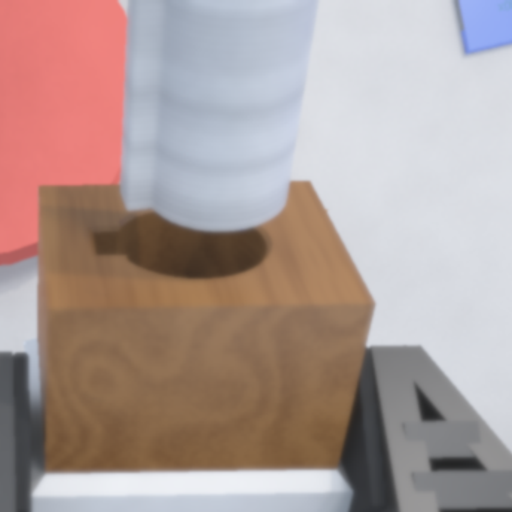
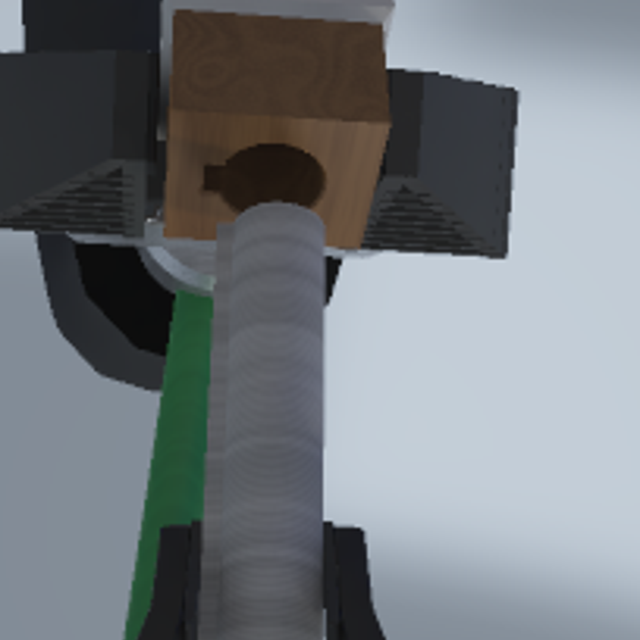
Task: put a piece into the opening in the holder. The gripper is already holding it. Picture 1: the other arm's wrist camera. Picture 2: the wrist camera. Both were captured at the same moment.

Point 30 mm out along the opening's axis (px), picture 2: [274, 359]
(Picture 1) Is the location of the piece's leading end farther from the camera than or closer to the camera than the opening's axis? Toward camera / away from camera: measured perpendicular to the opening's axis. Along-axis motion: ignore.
Closer
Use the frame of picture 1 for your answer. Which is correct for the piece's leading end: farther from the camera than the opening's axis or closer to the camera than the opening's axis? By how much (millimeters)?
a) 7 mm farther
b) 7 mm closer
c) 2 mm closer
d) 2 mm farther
c
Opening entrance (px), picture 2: [271, 183]
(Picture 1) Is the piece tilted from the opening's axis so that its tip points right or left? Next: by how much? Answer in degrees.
Right, 0.4°
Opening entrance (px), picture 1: [190, 238]
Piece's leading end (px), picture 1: [214, 195]
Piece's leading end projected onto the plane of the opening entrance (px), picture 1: [207, 251]
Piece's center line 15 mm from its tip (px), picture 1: [232, 34]
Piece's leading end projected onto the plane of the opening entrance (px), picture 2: [278, 197]
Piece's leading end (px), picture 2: [278, 229]
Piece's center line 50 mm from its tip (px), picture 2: [270, 562]
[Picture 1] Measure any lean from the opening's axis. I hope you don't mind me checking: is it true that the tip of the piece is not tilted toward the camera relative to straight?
Yes
